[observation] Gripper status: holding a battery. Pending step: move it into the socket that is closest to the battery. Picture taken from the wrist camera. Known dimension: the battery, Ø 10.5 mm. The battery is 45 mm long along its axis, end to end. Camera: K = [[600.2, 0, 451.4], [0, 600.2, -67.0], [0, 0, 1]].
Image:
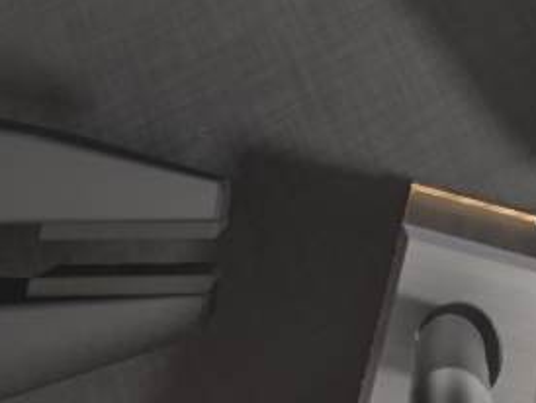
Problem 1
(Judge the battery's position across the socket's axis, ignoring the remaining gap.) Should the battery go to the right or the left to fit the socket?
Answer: It should go to the right.

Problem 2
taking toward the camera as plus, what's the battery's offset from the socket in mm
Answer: +1 mm
